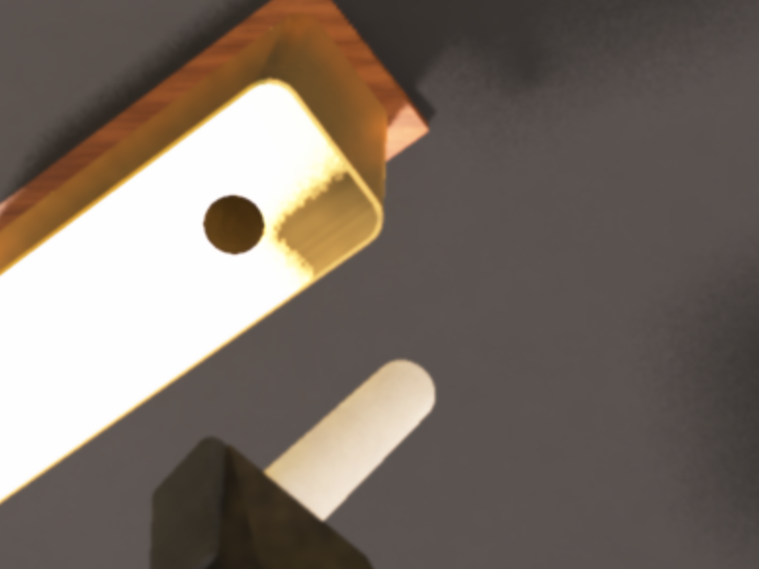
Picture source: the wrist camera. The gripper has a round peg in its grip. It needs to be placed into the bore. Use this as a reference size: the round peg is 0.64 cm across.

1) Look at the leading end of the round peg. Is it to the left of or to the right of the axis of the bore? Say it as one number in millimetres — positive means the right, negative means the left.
20.2
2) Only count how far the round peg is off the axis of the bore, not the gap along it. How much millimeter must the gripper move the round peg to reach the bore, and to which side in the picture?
20.2 mm to the left
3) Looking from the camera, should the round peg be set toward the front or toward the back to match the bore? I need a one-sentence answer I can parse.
It should be set toward the front.
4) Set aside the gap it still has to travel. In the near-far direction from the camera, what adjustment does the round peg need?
Move it nearer the camera.
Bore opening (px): (233, 224)
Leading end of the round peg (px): (404, 391)
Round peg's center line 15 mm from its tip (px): (355, 437)
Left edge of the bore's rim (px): (202, 219)
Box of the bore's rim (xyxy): [201, 193, 265, 255]
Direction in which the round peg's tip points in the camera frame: [0.41, -0.18, 0.89]
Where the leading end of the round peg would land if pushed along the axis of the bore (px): (404, 363)
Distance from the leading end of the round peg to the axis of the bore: 23.4 mm
